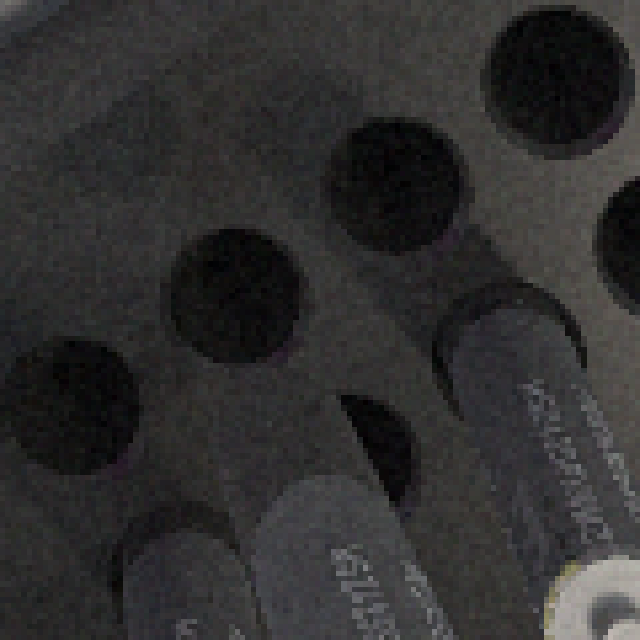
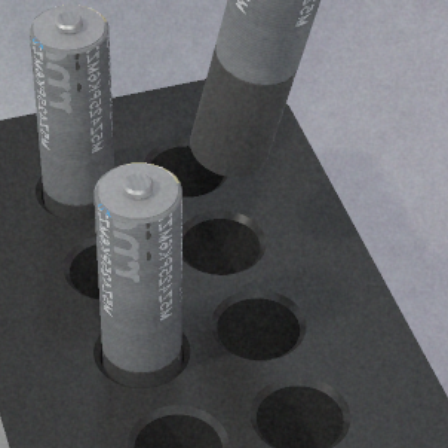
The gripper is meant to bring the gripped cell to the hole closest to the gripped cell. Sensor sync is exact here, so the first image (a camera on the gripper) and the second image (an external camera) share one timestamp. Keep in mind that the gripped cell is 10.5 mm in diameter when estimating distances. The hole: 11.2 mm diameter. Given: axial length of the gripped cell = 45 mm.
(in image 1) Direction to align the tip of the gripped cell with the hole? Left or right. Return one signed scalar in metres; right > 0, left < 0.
-0.0012
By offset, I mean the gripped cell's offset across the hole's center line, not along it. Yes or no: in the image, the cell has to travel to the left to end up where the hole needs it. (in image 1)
Yes
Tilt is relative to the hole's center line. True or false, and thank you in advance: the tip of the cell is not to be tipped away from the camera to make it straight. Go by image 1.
True
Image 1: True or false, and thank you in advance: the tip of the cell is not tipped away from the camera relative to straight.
False
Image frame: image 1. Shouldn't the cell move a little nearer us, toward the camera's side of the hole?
No
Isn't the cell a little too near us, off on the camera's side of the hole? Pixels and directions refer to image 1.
Yes
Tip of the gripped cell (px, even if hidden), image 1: (280, 442)
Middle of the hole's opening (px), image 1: (235, 303)
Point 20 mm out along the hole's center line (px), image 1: (270, 470)
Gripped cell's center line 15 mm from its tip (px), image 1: (324, 548)
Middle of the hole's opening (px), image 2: (220, 242)
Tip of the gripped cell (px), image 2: (228, 148)
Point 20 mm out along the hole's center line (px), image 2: (224, 132)
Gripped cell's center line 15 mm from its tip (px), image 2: (253, 66)
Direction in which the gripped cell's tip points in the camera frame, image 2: [-0.16, 0.55, 0.82]
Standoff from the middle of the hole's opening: 0.0183 m
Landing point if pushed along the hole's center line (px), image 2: (224, 248)
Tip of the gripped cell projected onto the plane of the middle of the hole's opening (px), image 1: (247, 292)
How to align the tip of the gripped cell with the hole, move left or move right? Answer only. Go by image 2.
Left
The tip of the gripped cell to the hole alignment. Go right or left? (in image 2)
Left
